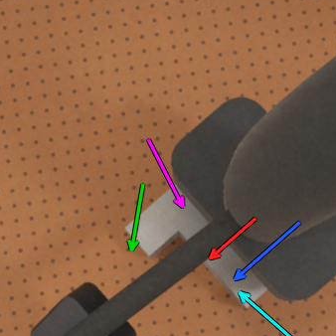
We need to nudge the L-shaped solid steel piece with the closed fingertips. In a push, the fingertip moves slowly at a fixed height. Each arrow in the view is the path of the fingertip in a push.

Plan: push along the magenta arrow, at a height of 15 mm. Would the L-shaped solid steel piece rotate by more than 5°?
No
